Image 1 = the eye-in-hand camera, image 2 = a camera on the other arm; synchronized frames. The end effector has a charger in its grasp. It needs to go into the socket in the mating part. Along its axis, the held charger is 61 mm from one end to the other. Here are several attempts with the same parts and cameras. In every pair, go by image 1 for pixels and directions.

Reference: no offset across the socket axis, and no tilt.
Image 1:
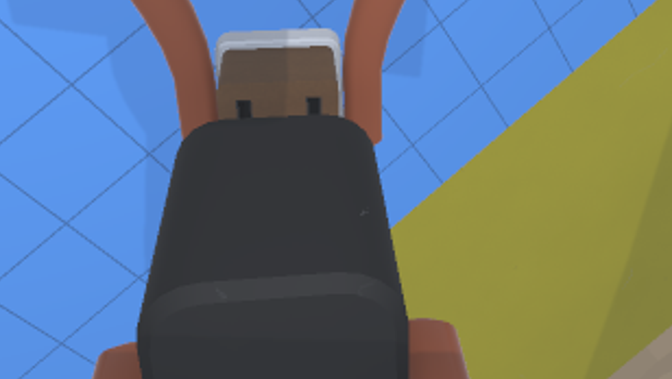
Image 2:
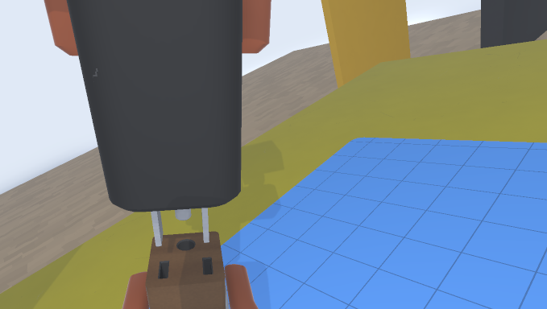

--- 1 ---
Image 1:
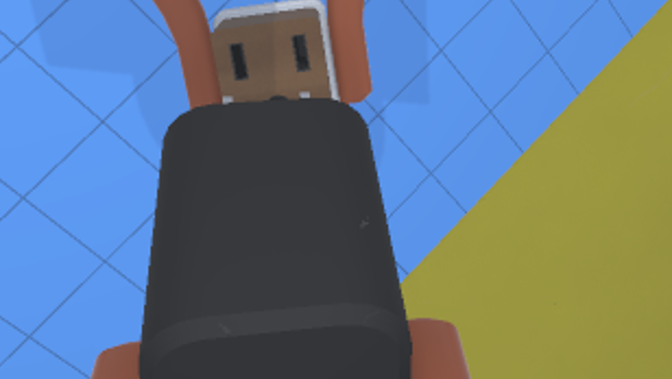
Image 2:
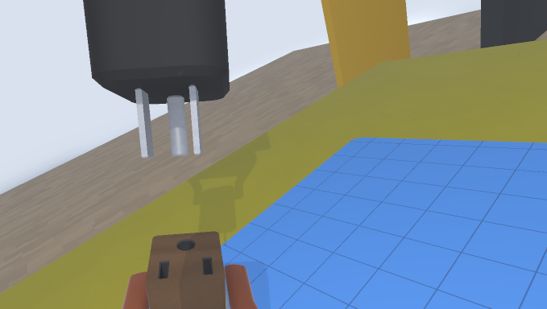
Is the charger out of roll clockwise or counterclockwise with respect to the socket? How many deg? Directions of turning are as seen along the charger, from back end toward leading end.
6° clockwise
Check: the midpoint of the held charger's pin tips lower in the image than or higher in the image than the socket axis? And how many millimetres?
2.9 mm lower
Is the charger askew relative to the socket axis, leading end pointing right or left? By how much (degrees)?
3° left

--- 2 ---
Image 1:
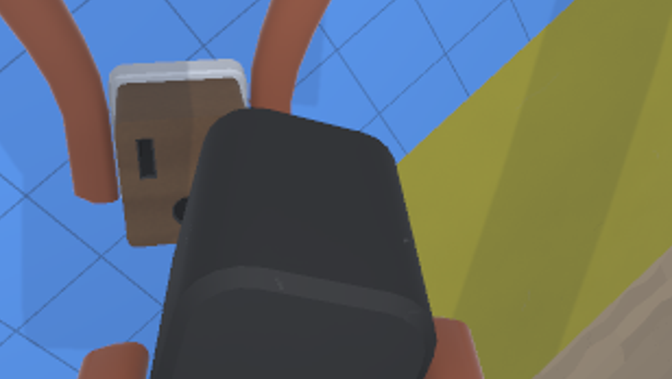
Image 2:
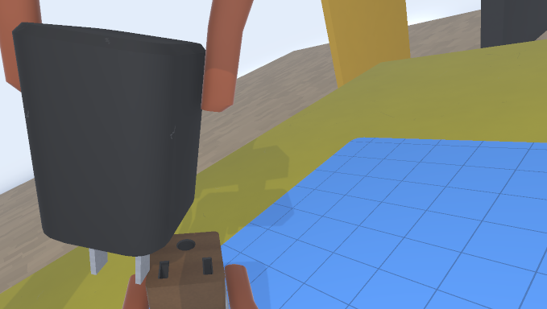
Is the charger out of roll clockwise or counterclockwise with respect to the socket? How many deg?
16° clockwise
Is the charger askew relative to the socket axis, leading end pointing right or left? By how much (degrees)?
8° right

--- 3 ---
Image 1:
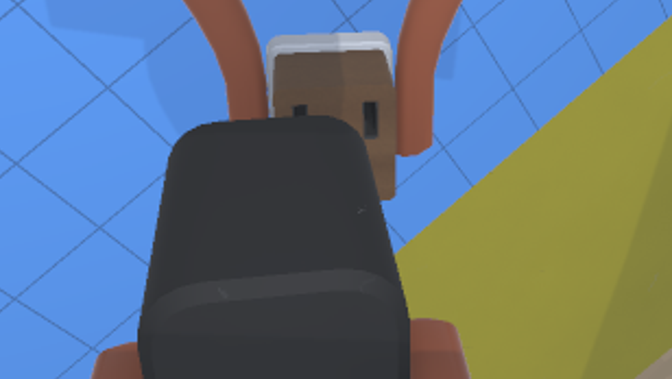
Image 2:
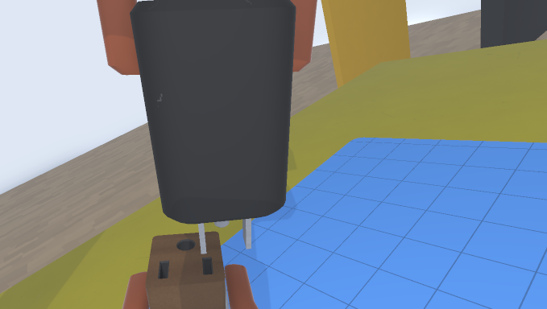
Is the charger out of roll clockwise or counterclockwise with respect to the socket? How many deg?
0°
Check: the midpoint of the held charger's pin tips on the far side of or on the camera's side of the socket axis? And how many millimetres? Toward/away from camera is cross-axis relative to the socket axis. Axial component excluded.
0.9 mm to the far side
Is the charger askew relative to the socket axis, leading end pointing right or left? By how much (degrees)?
2° left

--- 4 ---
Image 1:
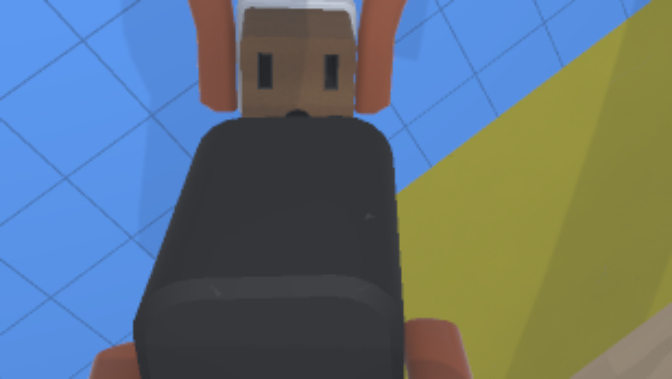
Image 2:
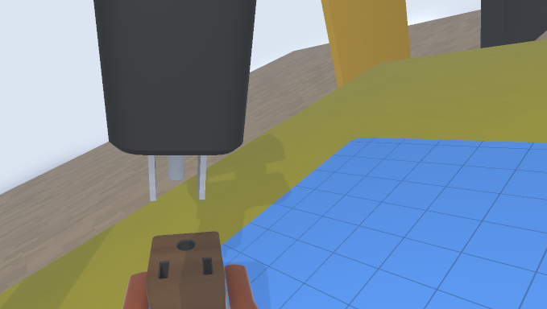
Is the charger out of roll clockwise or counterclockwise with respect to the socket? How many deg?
4° counterclockwise
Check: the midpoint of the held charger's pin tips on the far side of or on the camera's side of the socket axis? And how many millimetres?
4.5 mm to the far side
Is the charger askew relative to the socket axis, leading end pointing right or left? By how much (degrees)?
5° right
